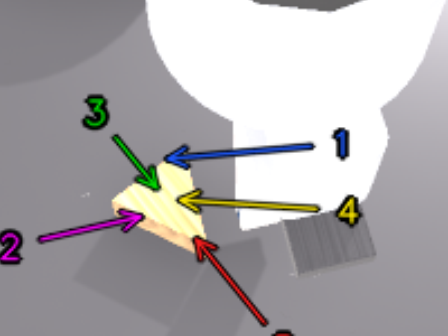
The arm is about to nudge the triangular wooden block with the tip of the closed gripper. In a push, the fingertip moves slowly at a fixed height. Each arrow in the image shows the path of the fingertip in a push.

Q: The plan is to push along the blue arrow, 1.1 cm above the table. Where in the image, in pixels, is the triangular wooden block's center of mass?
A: (168, 204)

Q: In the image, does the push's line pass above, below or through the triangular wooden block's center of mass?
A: Above it

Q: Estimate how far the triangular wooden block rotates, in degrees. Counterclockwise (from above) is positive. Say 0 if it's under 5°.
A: 38
